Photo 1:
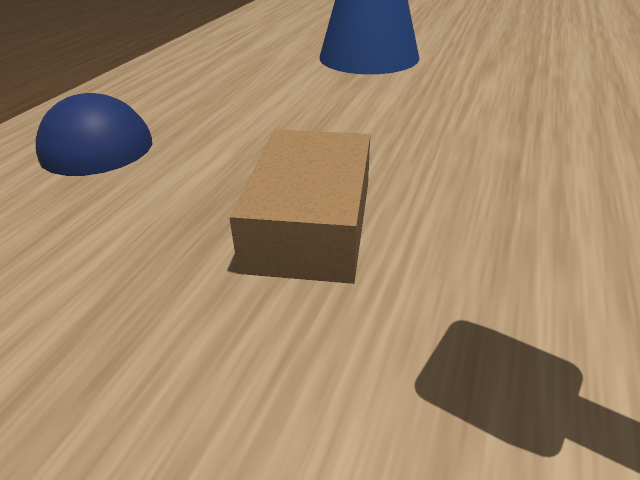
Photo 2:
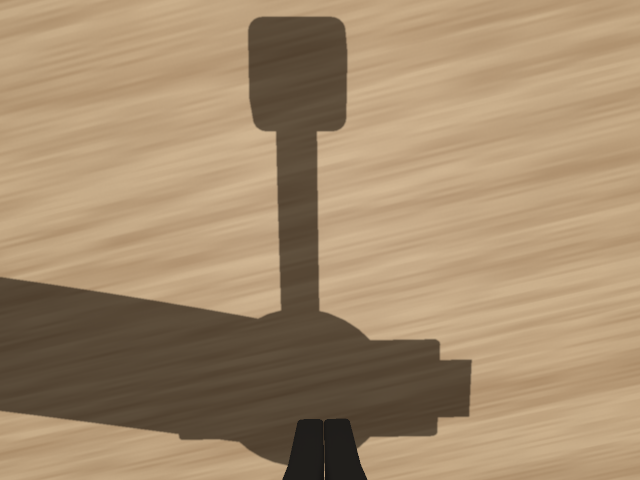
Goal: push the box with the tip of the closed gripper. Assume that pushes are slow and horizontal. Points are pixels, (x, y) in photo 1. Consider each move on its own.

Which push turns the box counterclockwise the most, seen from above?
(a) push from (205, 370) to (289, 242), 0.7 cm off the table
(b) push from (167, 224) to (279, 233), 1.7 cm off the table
(b)

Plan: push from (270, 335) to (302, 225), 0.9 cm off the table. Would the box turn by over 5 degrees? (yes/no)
no

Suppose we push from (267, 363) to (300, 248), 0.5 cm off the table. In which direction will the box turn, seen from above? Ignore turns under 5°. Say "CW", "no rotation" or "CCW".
no rotation
